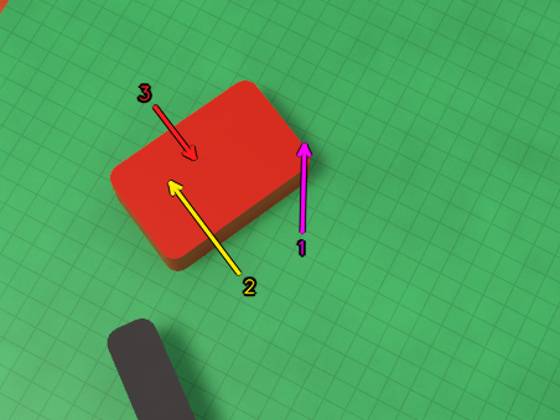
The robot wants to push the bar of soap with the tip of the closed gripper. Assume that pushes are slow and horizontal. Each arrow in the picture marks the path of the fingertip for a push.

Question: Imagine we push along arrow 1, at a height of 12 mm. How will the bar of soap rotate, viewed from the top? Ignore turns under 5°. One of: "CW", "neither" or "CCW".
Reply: CCW
